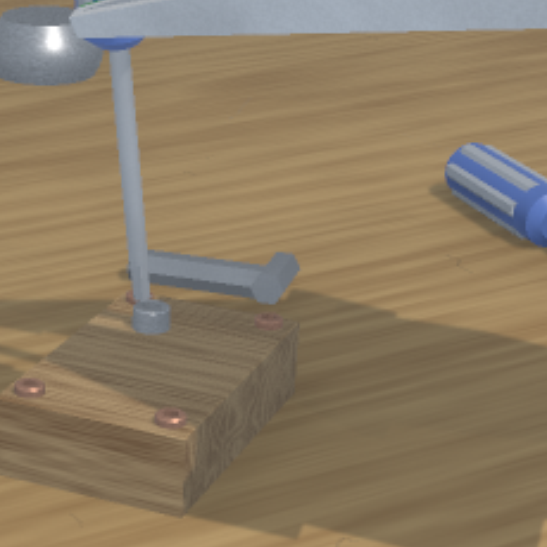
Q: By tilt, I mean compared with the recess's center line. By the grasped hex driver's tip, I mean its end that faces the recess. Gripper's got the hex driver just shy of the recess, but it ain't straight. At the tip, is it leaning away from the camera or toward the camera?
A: Away
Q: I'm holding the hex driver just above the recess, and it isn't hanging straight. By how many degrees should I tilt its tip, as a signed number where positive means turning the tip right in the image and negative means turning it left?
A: -6°
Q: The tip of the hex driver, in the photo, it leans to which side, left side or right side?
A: right
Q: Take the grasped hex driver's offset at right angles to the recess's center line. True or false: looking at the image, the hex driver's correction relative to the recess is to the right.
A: True
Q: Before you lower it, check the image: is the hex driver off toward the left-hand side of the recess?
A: Yes
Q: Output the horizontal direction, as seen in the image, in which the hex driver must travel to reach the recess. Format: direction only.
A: right
